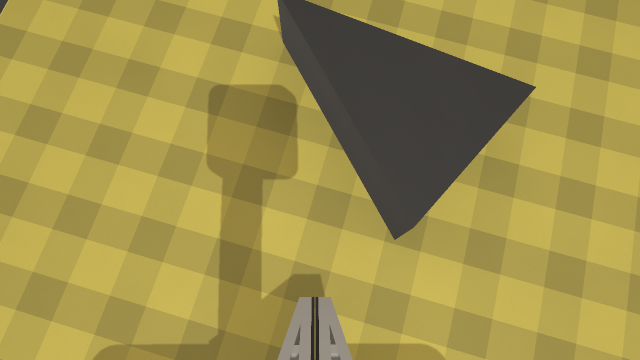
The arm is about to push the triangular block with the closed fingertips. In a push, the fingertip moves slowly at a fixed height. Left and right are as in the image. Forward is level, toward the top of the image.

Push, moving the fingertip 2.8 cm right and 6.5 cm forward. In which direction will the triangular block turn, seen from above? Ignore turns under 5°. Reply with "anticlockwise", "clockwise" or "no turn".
anticlockwise

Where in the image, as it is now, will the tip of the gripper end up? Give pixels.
[395, 129]
